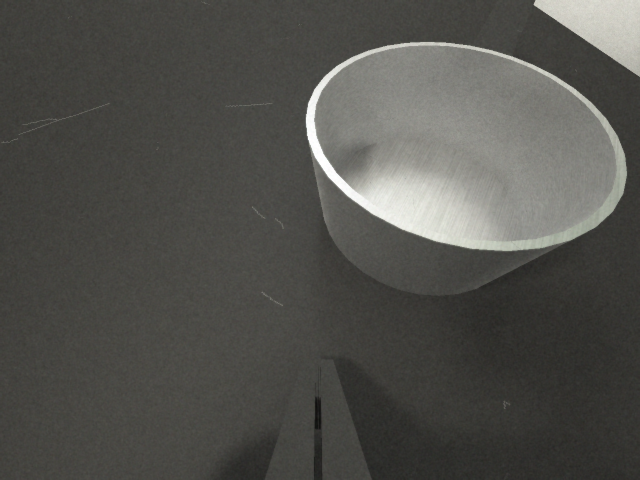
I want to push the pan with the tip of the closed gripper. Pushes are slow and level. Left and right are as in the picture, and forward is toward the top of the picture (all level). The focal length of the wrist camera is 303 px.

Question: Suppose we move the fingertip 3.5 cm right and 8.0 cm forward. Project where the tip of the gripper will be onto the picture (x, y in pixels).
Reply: (381, 217)

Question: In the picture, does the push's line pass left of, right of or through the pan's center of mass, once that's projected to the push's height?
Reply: Left of it

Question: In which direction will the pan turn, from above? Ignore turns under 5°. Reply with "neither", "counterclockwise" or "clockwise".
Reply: clockwise

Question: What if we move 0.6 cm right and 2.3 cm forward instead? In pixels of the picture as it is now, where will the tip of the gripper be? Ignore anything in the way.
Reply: (330, 318)

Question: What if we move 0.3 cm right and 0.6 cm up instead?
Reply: (324, 370)
